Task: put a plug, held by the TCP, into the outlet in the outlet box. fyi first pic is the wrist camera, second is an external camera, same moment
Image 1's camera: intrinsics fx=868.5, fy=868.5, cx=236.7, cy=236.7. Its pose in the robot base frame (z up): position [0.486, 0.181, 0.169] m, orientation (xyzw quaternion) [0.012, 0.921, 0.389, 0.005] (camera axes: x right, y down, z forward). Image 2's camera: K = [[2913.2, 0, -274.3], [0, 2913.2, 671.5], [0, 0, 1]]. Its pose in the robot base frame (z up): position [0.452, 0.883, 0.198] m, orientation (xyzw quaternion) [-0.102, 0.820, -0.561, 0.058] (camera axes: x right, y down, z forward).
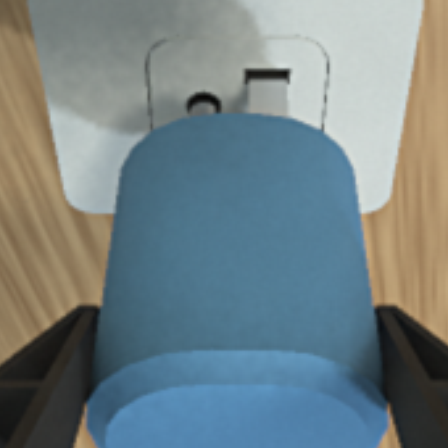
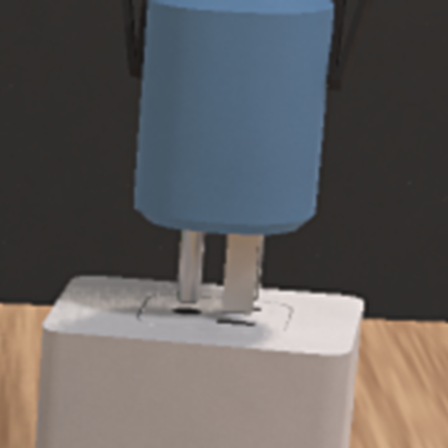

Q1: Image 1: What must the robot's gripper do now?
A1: It's lined up and straight, so guide it straight in.

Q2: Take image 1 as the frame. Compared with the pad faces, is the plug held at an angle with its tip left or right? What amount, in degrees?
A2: 0°
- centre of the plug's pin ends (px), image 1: [237, 112]
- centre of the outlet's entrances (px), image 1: [237, 106]
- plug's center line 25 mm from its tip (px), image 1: [237, 212]
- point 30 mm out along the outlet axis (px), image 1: [237, 227]
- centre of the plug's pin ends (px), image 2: [215, 304]
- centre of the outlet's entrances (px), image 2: [214, 313]
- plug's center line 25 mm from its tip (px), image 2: [225, 186]
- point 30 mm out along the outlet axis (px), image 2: [226, 172]
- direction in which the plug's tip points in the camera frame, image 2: [-0.02, 0.93, 0.36]
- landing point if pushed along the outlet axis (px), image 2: [215, 313]
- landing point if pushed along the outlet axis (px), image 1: [237, 105]
